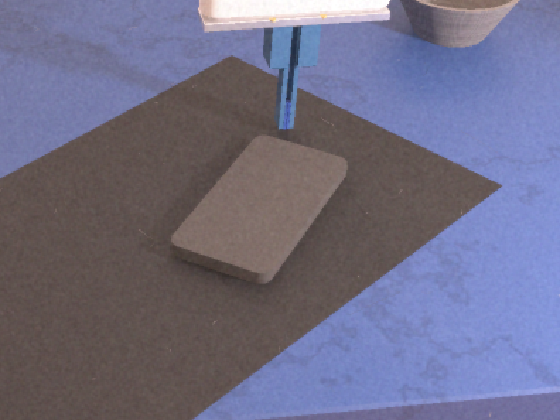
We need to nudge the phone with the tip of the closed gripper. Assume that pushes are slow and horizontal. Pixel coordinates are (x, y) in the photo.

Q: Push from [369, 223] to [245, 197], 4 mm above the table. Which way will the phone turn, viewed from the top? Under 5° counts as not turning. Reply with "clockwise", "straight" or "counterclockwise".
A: counterclockwise
